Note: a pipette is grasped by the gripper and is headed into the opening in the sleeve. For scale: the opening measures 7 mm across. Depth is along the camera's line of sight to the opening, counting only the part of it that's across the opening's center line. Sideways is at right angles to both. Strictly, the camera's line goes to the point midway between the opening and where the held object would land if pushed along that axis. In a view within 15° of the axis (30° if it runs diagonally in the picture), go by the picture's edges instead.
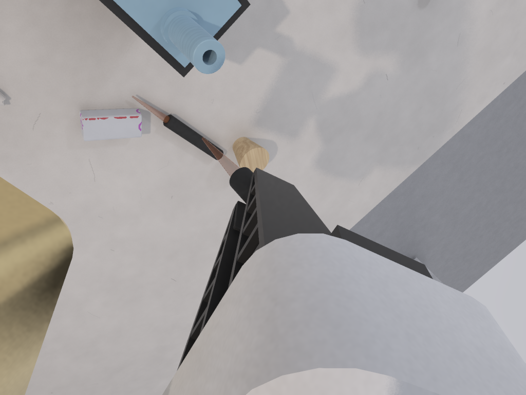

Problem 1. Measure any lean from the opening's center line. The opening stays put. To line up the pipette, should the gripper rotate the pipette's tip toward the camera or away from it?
Rotate the tip 2.9° away from the camera.

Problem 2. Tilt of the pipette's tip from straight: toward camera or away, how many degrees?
Toward, 2.9°

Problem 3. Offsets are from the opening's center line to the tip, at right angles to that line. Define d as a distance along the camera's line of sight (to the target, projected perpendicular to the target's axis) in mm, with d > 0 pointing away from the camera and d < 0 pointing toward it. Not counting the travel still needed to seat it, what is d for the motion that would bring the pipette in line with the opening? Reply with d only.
-30

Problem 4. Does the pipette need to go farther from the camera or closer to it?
Closer to the camera, by 30 mm.

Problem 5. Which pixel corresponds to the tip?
(202, 138)

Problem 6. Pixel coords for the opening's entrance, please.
(209, 57)

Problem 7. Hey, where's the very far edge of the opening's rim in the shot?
(213, 63)

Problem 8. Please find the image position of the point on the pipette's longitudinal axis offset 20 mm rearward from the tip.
(221, 157)

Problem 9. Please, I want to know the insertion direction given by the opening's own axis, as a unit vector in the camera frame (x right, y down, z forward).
[-0.46, -0.60, 0.65]

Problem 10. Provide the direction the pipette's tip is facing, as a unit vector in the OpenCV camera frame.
[-0.55, -0.57, 0.62]

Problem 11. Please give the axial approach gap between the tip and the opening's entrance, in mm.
2 mm

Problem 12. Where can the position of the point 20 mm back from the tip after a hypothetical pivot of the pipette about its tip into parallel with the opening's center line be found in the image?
(217, 159)

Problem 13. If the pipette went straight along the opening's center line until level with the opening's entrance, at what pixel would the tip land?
(201, 136)
